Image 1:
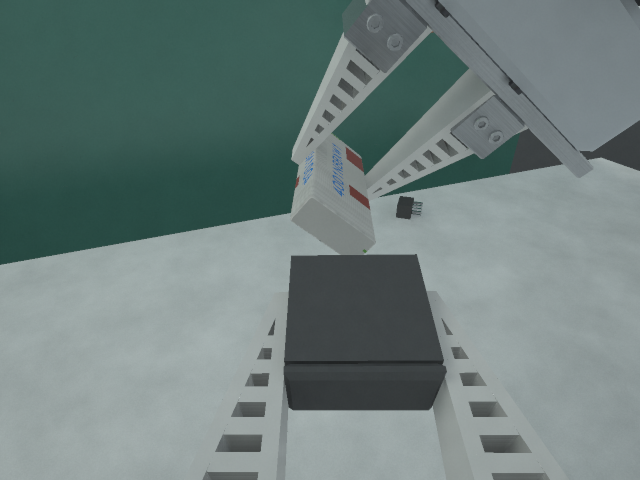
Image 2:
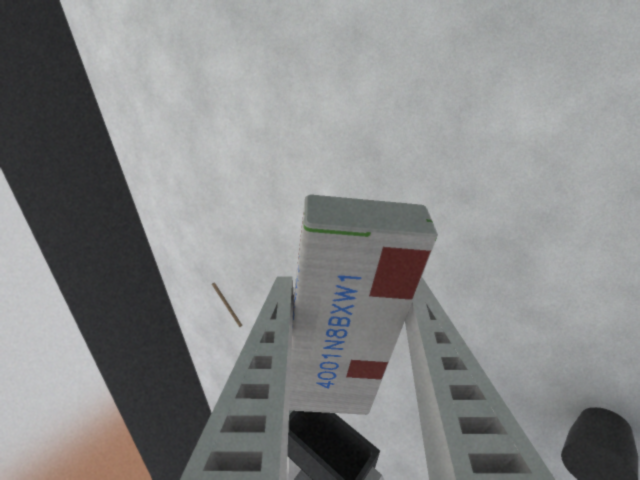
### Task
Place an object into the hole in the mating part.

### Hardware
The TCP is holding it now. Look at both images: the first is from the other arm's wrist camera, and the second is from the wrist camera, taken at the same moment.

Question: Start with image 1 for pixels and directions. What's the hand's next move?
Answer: Swing the object's rear end 10° toward the viewer, pivoting on its leading end. Roll it 40° clockwise, as seen from its rear end. Shift the object 4.5 mm to the right and 3.4 mm toward the viewer. Then push it straight in.

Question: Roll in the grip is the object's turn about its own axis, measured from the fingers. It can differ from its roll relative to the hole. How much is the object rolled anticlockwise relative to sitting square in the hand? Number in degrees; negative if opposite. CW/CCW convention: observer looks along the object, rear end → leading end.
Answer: 0
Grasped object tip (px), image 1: [333, 231]
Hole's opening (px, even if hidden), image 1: [352, 275]
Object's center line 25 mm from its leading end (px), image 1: [333, 194]
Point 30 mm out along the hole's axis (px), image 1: [346, 204]
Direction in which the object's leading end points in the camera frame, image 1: [-0.04, 0.55, -0.84]
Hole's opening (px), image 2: [328, 438]
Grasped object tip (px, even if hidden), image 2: [325, 395]
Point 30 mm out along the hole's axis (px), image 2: [329, 402]
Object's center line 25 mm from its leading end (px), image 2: [337, 347]
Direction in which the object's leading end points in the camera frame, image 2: [-0.11, 0.78, 0.61]
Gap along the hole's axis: 21.2 mm
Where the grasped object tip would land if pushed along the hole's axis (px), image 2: [325, 421]
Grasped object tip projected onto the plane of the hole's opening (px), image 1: [336, 285]

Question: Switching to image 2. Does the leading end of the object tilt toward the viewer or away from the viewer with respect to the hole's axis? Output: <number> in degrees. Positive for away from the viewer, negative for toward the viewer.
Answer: -7
